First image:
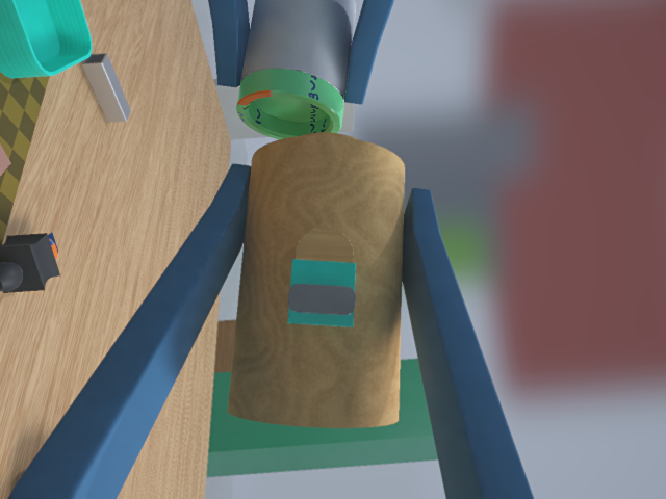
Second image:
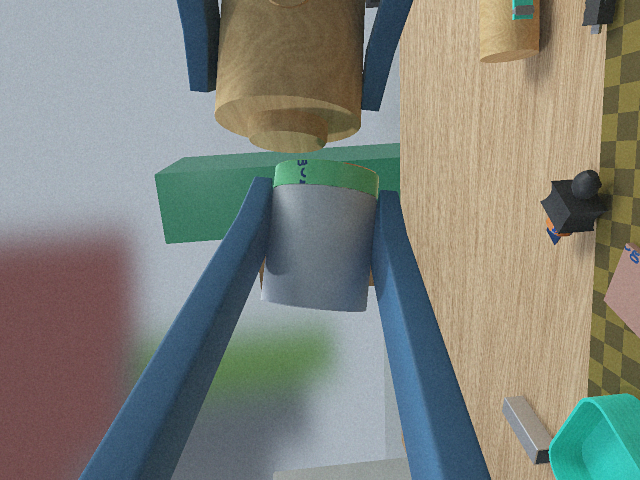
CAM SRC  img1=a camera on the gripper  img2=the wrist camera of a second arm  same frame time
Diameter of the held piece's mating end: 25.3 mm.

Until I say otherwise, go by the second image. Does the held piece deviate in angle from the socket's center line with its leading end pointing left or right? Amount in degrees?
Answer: Right, 4°
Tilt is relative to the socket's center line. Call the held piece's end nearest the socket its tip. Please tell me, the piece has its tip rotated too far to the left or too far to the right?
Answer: Too far to the right.
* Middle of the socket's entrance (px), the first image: [289, 120]
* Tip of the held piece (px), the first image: [329, 149]
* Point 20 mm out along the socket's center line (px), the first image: [279, 180]
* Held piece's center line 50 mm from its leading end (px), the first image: [319, 313]
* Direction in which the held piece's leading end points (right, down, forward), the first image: [0.05, -0.98, 0.20]
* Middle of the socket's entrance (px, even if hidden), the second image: [327, 172]
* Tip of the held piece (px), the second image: [287, 142]
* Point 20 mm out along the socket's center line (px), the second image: [333, 111]
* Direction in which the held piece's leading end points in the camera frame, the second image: [-0.04, 1.00, -0.08]
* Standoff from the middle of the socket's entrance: 8 mm
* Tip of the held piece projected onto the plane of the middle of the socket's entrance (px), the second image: [284, 168]
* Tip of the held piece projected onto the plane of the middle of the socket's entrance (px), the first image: [332, 125]
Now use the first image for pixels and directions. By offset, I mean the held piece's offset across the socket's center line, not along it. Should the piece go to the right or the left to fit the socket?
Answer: It should go to the left.
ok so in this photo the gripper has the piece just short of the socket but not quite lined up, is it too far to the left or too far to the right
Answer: too far to the right
